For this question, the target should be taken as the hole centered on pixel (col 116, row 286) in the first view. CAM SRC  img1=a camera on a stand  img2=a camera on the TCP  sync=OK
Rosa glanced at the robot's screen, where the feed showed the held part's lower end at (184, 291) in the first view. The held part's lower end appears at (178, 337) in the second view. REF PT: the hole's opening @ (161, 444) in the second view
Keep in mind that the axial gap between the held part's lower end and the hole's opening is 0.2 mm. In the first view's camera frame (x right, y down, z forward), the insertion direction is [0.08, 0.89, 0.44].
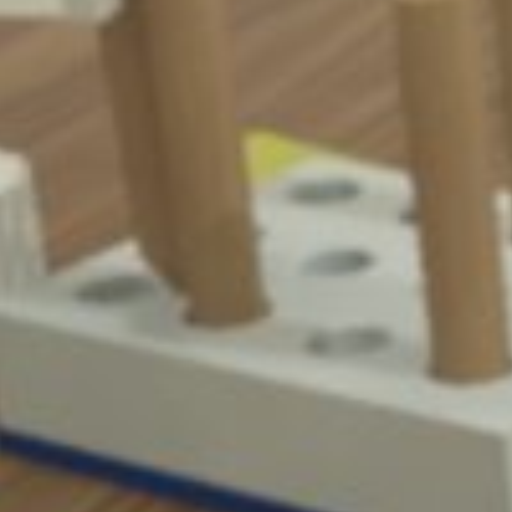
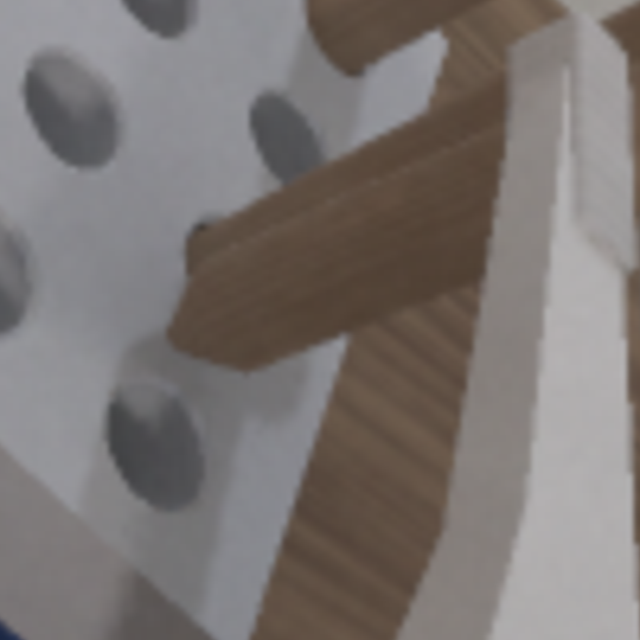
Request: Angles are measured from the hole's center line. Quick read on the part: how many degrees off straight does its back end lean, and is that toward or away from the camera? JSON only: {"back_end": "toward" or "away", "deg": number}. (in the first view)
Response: {"back_end": "toward", "deg": 2}
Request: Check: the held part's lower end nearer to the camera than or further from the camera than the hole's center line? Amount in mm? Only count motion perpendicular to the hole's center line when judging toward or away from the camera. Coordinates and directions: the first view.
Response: Nearer, 7.0 mm
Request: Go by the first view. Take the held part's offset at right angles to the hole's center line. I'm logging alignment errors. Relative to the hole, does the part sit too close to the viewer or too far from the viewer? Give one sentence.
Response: It sits too close to the viewer.
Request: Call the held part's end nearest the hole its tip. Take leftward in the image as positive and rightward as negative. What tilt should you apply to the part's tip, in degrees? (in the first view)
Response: 2°
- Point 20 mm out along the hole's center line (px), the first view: (98, 171)
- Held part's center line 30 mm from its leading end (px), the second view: (413, 236)
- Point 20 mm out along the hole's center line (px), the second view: (311, 378)
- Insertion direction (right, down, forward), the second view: [-0.80, 0.39, 0.45]
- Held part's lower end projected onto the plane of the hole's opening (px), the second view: (176, 337)
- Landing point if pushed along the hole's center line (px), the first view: (184, 292)
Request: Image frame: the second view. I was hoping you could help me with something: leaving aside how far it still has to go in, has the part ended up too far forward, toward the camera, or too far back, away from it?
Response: back
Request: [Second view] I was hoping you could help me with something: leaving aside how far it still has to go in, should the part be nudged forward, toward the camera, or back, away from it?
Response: forward
